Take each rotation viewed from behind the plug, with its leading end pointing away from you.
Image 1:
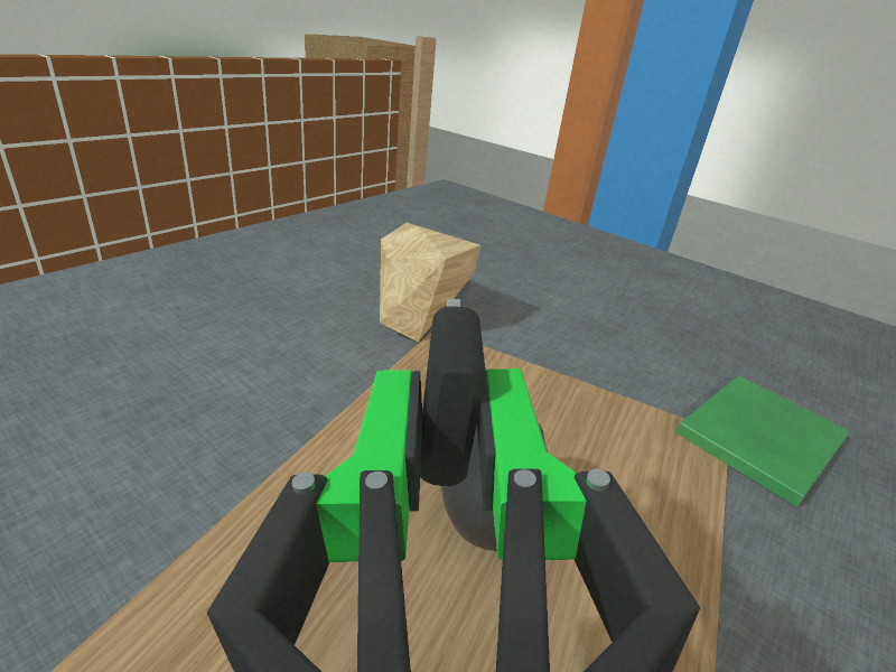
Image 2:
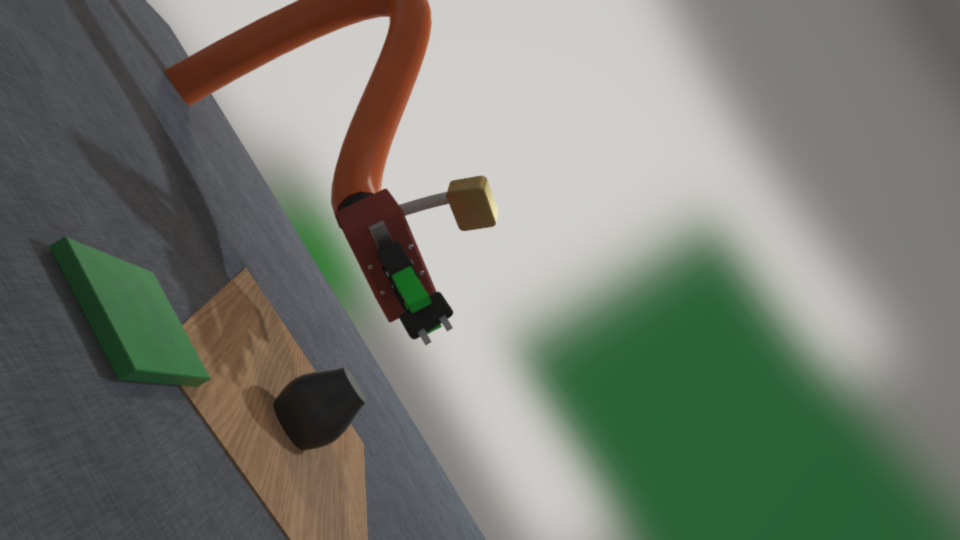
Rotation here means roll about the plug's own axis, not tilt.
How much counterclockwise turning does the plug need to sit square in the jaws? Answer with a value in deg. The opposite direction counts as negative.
7
